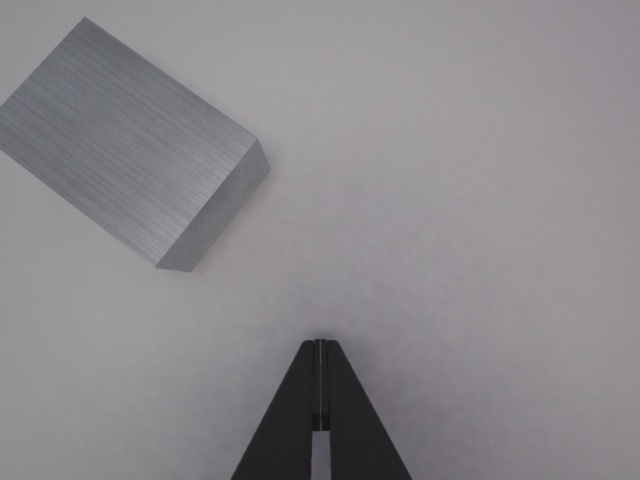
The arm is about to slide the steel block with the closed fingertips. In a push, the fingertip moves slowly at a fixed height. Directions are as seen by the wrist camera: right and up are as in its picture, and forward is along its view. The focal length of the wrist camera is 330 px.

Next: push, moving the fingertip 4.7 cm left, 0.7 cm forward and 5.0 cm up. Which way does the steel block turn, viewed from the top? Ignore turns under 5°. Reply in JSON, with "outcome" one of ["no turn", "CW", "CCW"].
{"outcome": "no turn"}

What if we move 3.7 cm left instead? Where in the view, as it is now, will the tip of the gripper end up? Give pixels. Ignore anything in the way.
(209, 346)

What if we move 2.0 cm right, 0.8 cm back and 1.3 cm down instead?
(384, 396)

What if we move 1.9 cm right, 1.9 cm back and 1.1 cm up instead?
(388, 326)

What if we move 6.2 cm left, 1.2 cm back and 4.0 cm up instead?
(112, 225)

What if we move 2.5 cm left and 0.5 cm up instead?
(246, 332)

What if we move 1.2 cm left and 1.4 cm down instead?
(285, 388)
